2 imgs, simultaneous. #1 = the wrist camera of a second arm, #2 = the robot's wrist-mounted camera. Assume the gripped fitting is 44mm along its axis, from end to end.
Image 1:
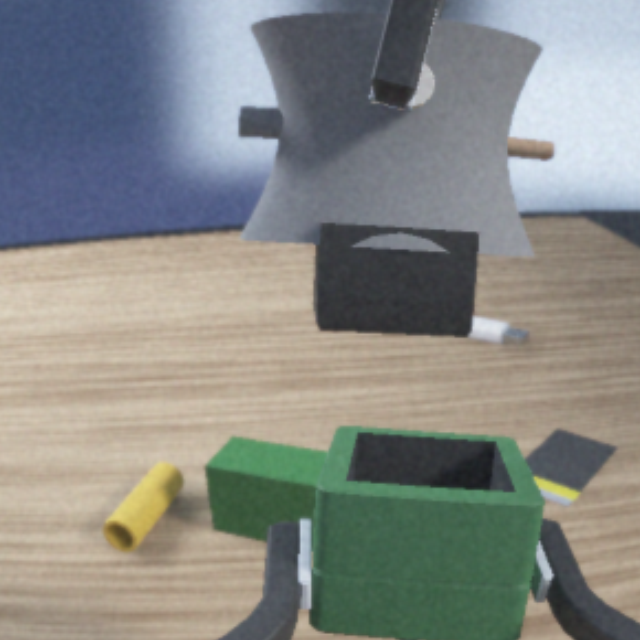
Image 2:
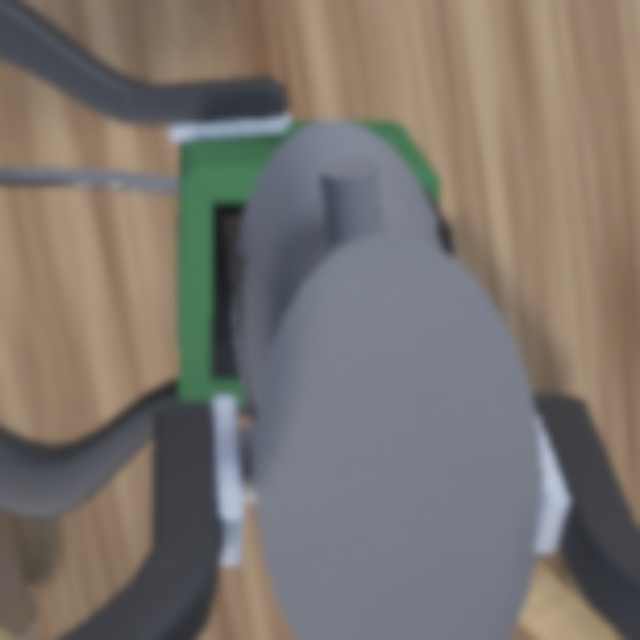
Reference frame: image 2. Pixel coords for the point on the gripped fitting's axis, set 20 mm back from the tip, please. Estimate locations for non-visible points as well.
(360, 371)
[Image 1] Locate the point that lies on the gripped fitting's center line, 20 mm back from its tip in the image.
(392, 191)
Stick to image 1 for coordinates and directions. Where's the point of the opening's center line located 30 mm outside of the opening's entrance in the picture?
(444, 268)
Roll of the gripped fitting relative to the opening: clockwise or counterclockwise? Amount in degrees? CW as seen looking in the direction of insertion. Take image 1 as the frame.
Counterclockwise, 9°
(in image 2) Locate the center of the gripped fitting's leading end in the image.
(335, 292)
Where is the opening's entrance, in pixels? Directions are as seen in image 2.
(308, 292)
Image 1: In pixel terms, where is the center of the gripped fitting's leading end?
(385, 323)
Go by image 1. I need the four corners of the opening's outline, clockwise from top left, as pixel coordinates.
(357, 431), (495, 441), (516, 492), (345, 480)
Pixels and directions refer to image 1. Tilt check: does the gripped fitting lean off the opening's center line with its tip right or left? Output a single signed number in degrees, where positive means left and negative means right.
0
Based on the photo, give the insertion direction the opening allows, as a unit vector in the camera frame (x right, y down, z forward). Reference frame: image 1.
[-0.05, 0.99, 0.15]
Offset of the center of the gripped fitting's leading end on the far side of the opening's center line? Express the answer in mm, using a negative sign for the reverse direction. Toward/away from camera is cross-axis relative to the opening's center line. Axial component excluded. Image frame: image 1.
0
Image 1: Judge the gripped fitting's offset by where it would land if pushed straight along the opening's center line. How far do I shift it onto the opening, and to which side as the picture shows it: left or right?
8 mm to the right
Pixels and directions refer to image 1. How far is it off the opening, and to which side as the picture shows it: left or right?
8 mm to the left
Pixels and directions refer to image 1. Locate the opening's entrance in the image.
(429, 459)
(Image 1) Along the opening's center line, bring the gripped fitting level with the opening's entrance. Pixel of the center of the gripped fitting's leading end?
(375, 454)
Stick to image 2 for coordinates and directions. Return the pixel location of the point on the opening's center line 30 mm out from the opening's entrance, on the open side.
(337, 398)
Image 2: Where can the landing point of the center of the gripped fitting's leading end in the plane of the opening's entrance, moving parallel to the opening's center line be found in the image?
(314, 228)
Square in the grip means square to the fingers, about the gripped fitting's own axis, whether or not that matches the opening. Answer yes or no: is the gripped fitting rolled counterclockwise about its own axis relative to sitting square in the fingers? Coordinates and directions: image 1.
Yes
